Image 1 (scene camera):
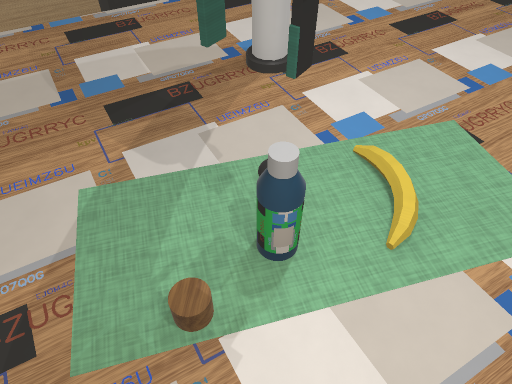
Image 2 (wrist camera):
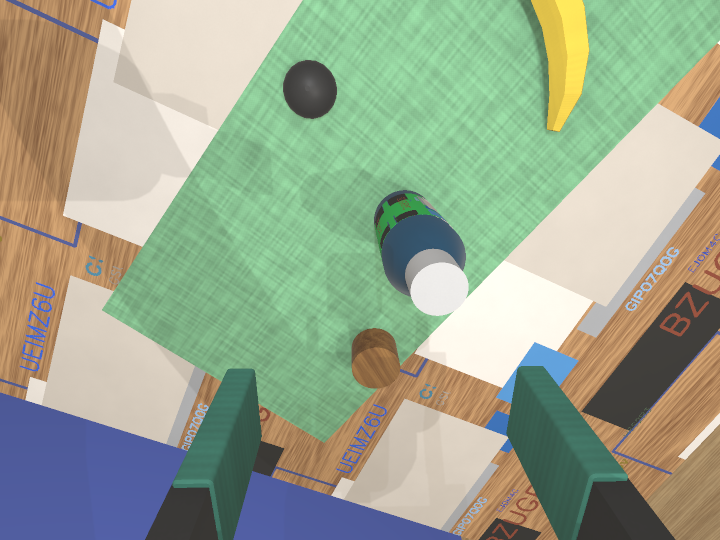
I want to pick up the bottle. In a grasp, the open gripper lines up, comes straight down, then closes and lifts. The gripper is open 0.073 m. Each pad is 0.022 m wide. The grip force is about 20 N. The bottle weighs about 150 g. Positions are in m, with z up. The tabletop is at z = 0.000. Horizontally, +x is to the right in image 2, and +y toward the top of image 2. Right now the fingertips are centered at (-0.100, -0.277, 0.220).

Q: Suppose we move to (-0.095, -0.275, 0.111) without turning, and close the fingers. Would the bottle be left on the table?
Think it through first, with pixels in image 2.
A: Open fingertips: (310, 265) and (445, 265)
Their height above the table: 0.111 m
Way in: a finger hits the bottle at (456, 306).
Answer: Yes.
